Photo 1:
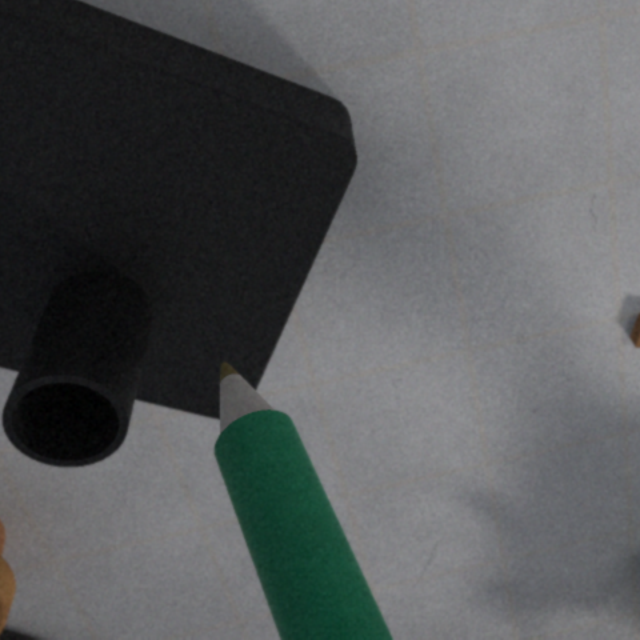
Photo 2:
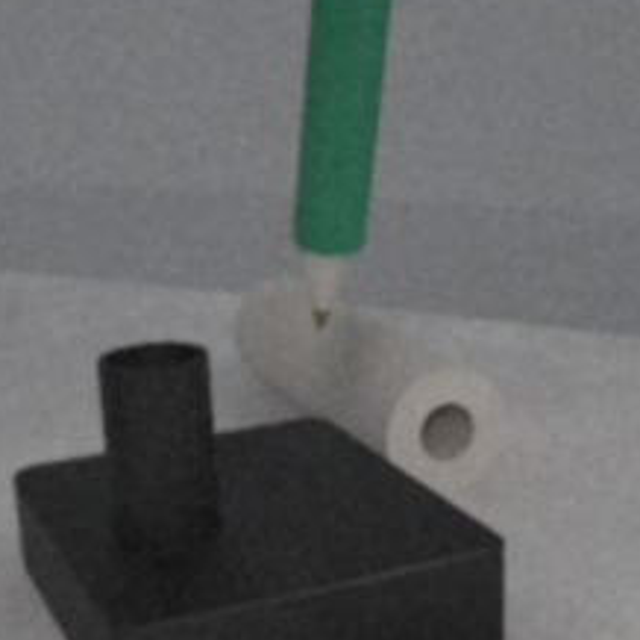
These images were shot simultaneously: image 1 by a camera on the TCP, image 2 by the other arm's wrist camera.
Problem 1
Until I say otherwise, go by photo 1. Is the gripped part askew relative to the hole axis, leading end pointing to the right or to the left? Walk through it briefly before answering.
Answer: Leading end at (224, 365)
50 mm back along its center line: (319, 596)
If it were straight, that would be at (202, 592)
The difference has a component of 119.8 px to the right
At about 7.3 px/mm, that's 119.8 / 7.3 = 16.4 mm
Its rear end leans asin(16.4 / 50) = 19° that way, so its leading end points to the left
=> Left
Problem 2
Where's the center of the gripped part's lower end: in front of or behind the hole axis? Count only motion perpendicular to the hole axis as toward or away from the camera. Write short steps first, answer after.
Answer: Photo 1: leading end at (224, 365), hole at (66, 422)
Photo 2: leading end at (319, 326), hole at (152, 356)
Let g be the gap along the axis, d the offset away from photo 1's camera, and s the offset to the right in photo 1
s ≈ 25.3 mm
In photo 1 it looks -15.4 mm out along the axis: 0.66 g + 0.75 d - 0.08 s = -15.4
In photo 2 it looks 3.0 mm out along the axis: 0.97 g - 0.1 d - 0.24 s = 3.0
Solving: g = 6.9 mm, d = -23.9 mm
=> In front
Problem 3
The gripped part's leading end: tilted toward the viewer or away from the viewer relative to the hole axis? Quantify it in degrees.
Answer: 3 deg toward
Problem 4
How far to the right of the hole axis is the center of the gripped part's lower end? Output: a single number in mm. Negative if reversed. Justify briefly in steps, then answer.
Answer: Leading end at (224, 365), hole at (66, 422)
Gap along the axis ≈ 6.8 mm
Pushed straight in, it lands at (226, 343)
Its miss has a component of 140.2 px to the right
Scale that way ≈ 5.54 px/mm
Offset = 140.2 / 5.54 = 25.3 mm
=> +25.3
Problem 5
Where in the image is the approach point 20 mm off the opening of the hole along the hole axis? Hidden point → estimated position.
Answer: (41, 499)
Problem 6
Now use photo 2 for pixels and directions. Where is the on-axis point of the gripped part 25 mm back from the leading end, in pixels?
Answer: (331, 209)
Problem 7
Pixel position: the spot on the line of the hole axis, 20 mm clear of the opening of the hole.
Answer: (144, 257)
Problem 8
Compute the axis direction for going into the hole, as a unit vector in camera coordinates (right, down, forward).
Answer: [0.06, 0.96, 0.28]
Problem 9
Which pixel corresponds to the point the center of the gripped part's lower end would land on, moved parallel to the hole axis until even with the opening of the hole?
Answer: (321, 361)
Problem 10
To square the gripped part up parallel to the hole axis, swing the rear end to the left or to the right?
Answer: Left
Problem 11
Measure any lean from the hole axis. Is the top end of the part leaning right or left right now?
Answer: Right
